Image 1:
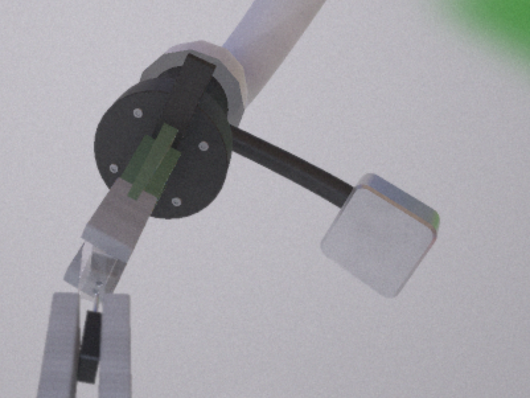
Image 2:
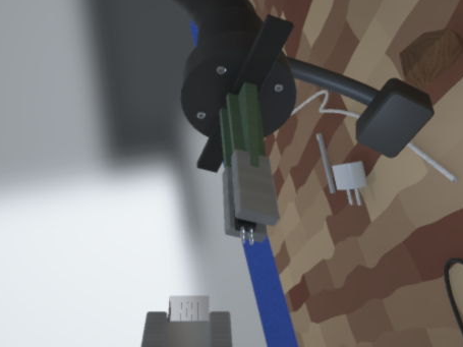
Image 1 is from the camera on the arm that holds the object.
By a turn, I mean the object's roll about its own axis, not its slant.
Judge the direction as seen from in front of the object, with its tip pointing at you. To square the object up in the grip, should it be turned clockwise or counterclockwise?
Clockwise
